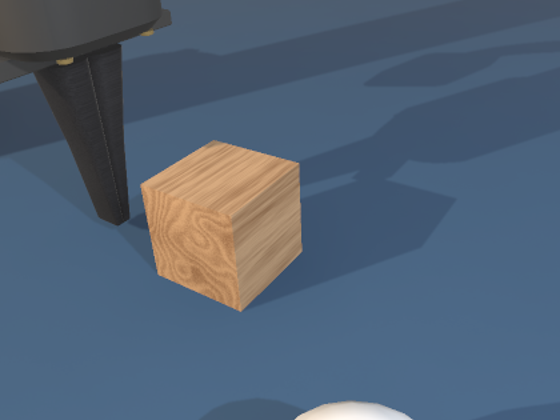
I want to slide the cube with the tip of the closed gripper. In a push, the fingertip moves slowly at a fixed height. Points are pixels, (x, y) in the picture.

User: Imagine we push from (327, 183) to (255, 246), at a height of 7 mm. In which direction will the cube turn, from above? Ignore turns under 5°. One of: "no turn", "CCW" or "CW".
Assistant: CW
